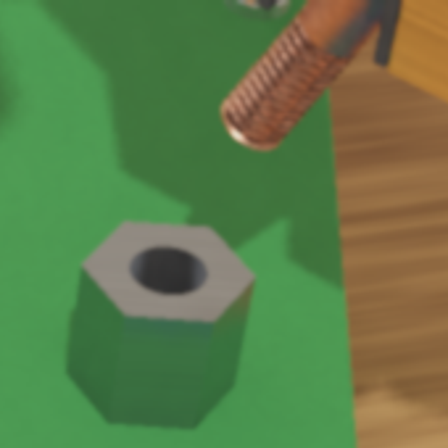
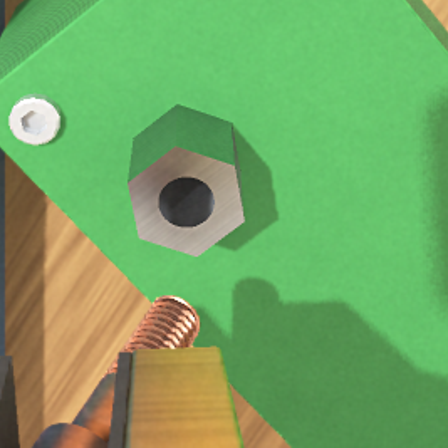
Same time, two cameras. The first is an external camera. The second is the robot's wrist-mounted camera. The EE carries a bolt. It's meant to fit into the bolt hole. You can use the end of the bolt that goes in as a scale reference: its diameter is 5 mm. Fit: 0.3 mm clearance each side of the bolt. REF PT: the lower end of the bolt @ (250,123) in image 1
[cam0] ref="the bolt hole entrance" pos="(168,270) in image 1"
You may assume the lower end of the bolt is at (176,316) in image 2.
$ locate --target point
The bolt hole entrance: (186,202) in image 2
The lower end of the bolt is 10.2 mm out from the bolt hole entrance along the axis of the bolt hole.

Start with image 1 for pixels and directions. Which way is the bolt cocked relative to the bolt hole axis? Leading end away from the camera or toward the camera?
away
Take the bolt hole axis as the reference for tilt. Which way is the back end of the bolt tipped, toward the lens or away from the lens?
Toward the lens
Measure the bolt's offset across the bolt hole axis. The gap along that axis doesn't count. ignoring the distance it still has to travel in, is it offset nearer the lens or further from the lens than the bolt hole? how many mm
further from the lens, 4.6 mm
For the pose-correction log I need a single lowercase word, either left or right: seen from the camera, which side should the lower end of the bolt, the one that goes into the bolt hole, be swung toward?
right
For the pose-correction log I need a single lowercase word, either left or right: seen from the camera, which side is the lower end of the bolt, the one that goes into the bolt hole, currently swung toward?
left
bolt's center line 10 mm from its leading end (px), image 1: (329,31)
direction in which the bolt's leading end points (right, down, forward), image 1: [-0.37, 0.46, 0.80]
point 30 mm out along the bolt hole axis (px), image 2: (182,409)
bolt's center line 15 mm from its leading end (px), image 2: (97,439)
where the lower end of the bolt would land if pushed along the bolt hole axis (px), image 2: (178,255)
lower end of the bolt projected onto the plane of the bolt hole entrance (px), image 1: (229,240)
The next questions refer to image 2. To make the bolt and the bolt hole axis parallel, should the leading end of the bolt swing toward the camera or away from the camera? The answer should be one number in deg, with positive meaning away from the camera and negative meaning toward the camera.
8.0
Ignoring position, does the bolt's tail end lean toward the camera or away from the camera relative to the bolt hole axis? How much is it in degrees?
away, 8.0 deg
